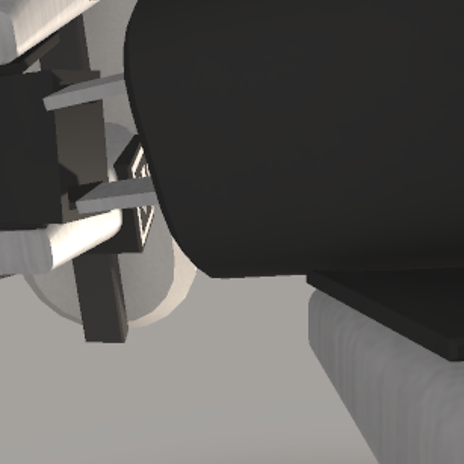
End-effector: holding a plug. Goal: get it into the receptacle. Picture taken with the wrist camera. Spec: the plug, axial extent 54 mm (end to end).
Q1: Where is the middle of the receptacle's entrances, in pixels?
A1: (82, 143)
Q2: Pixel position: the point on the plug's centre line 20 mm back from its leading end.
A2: (227, 120)
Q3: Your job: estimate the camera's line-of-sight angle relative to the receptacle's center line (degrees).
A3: 54.7 degrees
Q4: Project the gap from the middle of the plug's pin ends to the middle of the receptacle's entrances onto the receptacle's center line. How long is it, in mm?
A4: 1 mm
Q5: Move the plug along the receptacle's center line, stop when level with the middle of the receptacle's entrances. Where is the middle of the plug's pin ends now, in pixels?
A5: (66, 149)
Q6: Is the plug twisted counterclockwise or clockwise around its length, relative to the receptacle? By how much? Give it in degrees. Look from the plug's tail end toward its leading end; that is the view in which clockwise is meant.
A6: Counterclockwise, 14.2 degrees
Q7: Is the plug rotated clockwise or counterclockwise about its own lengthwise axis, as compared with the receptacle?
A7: Counterclockwise
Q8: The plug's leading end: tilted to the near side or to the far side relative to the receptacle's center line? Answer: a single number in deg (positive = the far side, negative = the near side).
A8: -1.0
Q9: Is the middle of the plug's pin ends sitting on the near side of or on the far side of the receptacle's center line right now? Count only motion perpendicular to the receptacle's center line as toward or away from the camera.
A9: Near side
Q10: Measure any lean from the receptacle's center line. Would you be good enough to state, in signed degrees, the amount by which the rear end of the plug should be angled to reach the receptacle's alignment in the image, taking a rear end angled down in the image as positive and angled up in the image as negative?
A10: +6.0°
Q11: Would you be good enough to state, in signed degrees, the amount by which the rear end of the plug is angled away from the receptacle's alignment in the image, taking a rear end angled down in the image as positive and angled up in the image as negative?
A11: -6.0°
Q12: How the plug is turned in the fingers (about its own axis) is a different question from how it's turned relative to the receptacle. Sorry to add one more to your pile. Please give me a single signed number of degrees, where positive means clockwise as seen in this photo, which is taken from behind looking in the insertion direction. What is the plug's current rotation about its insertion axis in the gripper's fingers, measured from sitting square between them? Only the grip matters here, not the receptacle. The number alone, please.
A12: -14.0
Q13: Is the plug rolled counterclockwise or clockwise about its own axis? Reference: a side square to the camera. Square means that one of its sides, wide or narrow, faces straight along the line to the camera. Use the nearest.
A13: Counterclockwise
